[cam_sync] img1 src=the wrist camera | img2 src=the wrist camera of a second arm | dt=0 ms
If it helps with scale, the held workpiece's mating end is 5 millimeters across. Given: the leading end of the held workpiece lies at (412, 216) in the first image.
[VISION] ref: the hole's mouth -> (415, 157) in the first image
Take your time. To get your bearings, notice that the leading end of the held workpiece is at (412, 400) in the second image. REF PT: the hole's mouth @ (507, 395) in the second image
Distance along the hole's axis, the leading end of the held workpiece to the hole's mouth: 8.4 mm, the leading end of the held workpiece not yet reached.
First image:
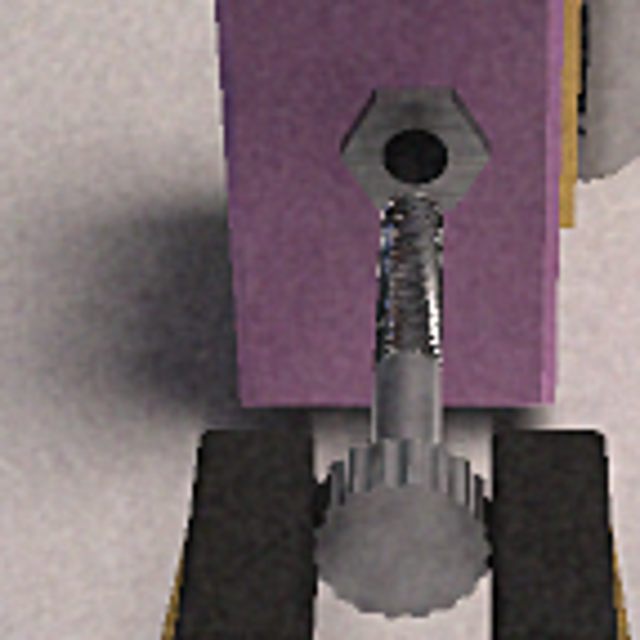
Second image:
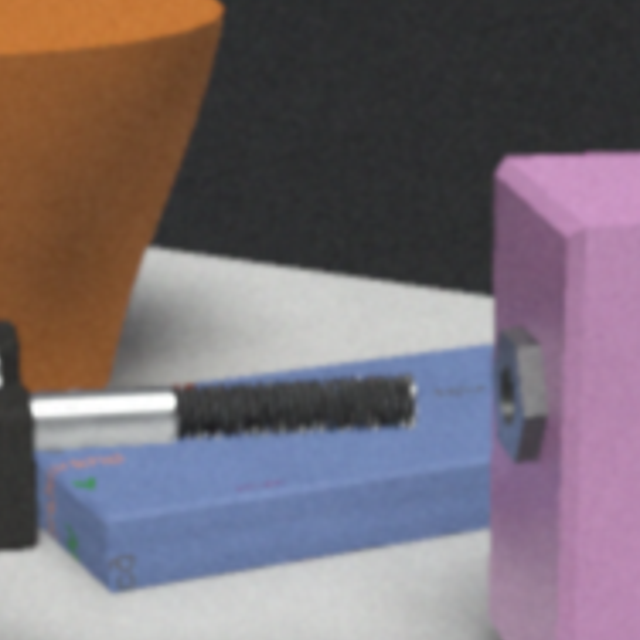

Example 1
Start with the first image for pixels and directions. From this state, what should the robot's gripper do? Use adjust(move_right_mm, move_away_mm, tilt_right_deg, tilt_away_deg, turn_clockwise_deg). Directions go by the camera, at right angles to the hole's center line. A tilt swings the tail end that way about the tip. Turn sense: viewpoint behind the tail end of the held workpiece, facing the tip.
adjust(0.0, 0.0, 0, 0, 0)
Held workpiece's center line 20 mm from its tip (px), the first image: (407, 373)
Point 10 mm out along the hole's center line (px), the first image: (412, 228)
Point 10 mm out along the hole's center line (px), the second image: (393, 401)
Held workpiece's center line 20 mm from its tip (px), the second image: (177, 413)
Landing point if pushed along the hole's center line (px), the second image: (507, 395)
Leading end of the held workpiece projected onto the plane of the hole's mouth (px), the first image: (414, 157)
